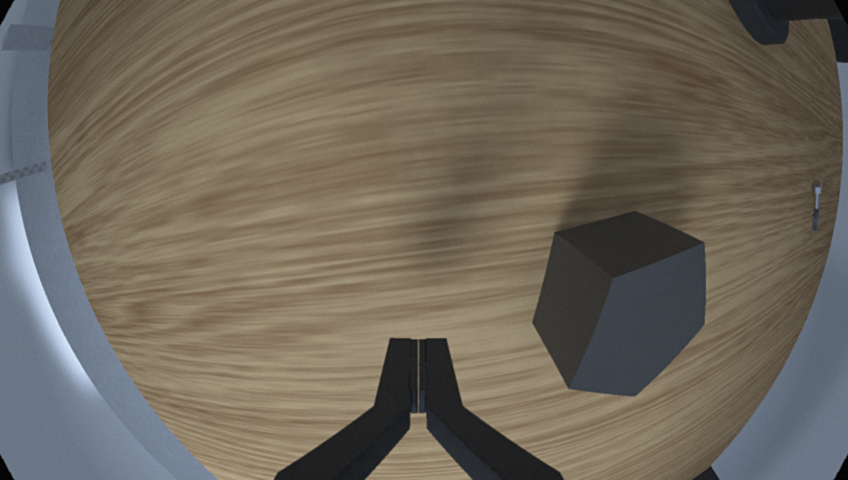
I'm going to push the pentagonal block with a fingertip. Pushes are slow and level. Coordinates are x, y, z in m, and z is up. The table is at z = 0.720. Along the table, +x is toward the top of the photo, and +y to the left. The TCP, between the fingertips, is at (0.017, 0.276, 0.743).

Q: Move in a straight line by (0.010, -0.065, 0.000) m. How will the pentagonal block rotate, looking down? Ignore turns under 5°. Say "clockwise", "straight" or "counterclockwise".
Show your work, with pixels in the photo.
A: The push goes from (418, 350) to (591, 316).
In the photo, it goes mostly right.
The center of mass is at (623, 304). Projected to the push's height, it's at (626, 307).
The push's line passes through the center of mass.
Pushing right, through the center of mass, slides it with almost no turn.
Answer: straight
